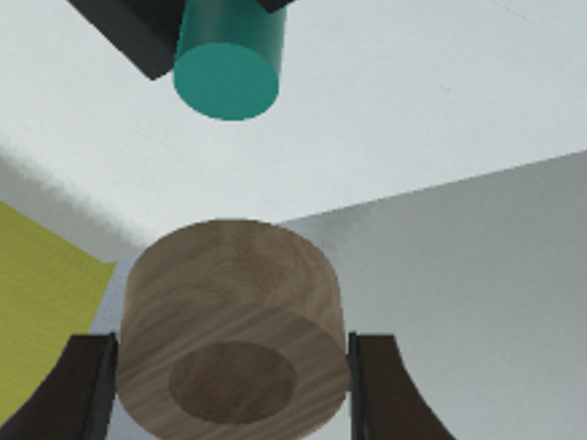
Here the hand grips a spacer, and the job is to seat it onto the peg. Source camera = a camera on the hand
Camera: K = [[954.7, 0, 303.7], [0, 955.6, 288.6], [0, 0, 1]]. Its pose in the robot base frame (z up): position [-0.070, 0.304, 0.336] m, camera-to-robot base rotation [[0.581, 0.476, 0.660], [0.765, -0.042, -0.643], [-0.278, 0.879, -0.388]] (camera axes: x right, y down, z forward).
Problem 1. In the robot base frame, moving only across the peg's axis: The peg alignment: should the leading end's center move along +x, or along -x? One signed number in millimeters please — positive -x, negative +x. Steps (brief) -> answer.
Move right ≈ -5.2 mm, along [0.70, 0.69, -0.20]
Move farther from the camera ≈ -10.7 mm, along [0.72, -0.67, 0.19]
x: -5.2 × 0.7 + -10.7 × 0.72 = -11.3 mm
Answer: 11.3
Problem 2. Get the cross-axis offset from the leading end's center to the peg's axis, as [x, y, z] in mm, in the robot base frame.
[-11.3, 3.6, -1.0]
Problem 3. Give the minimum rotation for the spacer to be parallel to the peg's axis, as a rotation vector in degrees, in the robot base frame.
[12, 6, -2]
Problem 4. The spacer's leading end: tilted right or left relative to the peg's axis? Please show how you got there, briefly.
Leading end at (233, 299)
10 mm back along its center line: (233, 351)
If it were straight, that would be at (226, 360)
The difference has a component of 5.8 px right
At about 7.32 px/mm, that's 5.8 / 7.32 = 0.8 mm
Its rear end leans asin(0.8 / 10) = 5° that way, so its leading end points left
Answer: Left
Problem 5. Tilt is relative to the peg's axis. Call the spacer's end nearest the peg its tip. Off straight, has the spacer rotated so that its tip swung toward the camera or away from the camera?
Away from the camera
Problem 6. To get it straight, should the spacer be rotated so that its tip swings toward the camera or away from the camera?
Toward the camera
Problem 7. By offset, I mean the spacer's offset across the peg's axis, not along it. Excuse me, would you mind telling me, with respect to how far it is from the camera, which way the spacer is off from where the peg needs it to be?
Too far from the camera
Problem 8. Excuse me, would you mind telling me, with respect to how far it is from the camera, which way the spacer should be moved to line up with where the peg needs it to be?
Nearer the camera
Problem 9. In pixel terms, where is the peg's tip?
(225, 83)
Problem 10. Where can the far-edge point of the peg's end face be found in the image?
(221, 120)
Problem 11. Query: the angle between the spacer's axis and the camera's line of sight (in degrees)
45 degrees
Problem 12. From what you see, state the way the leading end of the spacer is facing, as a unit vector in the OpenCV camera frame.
[-0.06, -0.70, 0.71]
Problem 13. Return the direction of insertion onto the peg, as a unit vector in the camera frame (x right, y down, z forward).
[0.06, -0.83, 0.55]
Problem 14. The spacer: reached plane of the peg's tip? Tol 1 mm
No
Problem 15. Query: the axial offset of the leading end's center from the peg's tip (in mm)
31.4 mm
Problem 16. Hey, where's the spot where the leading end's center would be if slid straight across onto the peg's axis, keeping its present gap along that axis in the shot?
(201, 251)
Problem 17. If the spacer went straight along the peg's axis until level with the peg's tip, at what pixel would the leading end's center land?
(252, 136)
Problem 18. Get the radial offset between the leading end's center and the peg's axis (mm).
11.9 mm
